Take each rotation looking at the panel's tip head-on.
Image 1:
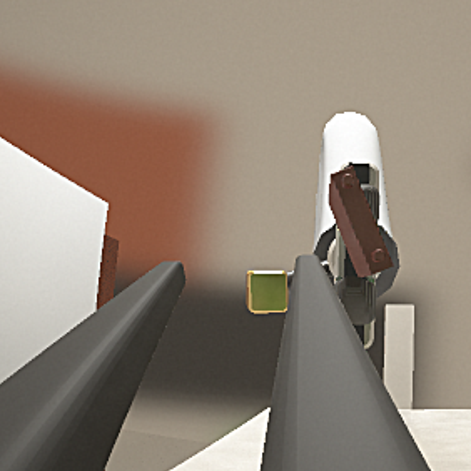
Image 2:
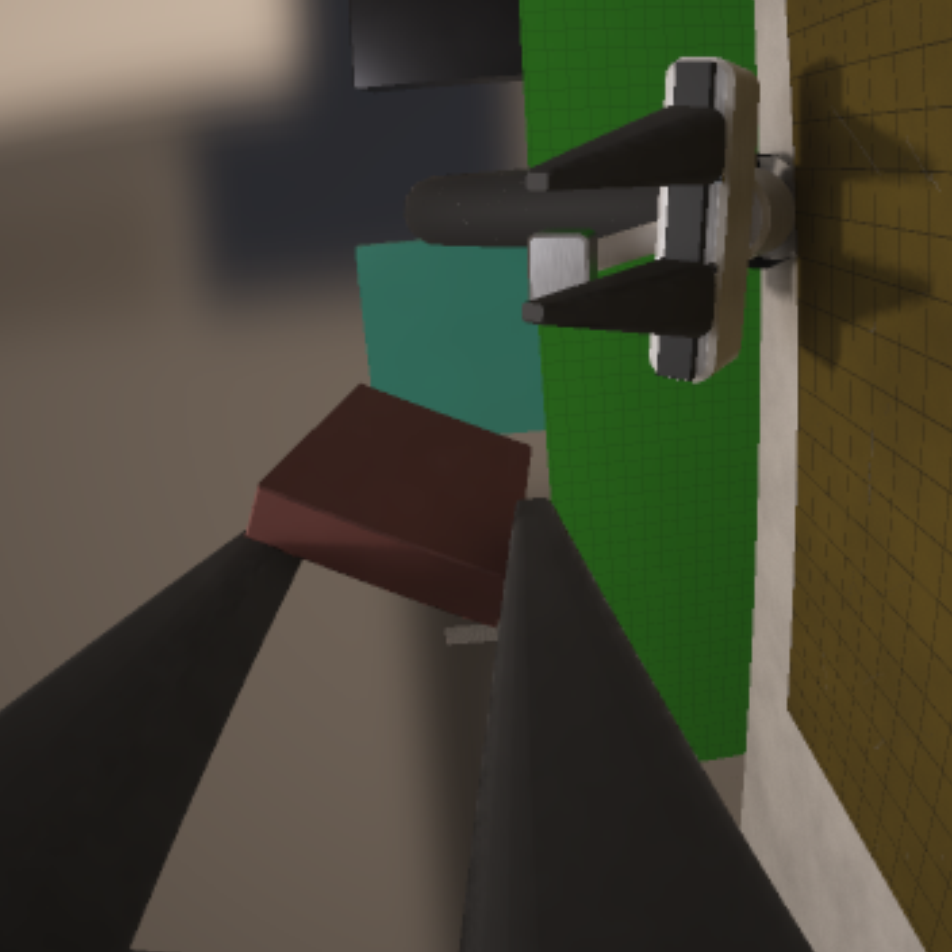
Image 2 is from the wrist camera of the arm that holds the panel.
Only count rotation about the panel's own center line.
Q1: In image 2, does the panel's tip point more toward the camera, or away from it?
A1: away
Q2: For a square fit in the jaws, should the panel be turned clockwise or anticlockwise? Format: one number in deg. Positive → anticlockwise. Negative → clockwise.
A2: -24.4
